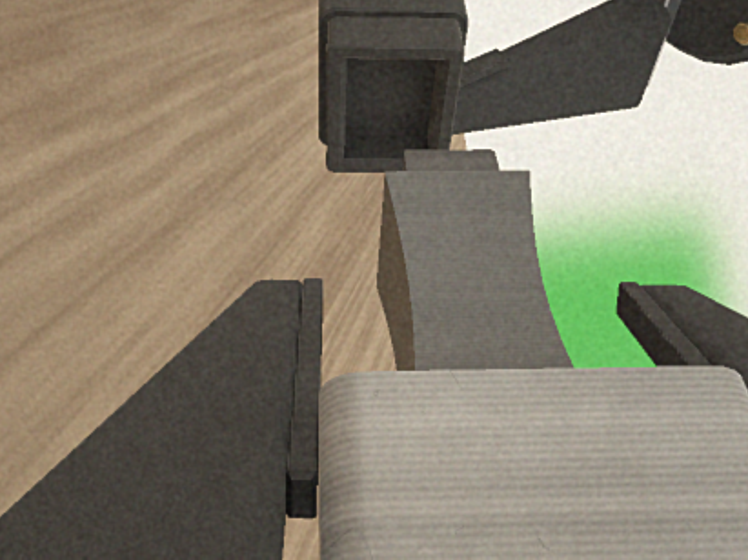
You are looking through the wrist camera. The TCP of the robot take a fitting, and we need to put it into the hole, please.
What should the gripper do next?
Swing the fitting's rear end 2.0° left, pivoting on its tip. Move the fitting 6 mm left and 2 mm away from the camera. Then guide it straight in.
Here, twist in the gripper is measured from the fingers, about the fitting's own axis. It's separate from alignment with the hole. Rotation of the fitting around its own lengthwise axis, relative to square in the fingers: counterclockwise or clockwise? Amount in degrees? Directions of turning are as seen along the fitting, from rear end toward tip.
0.0°
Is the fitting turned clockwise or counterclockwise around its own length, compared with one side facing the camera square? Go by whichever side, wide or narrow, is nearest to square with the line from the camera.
clockwise
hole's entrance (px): (391, 115)
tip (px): (441, 196)
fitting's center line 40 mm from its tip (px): (491, 481)
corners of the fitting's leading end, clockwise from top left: (405, 150), (491, 149), (473, 238), (396, 239)
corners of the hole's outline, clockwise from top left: (347, 62), (443, 63), (430, 162), (344, 161)
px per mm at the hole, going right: 6.2
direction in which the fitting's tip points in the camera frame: [-0.02, -0.66, 0.75]
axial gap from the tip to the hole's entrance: 20 mm
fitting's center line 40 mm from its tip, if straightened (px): (478, 486)
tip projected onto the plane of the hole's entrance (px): (429, 103)
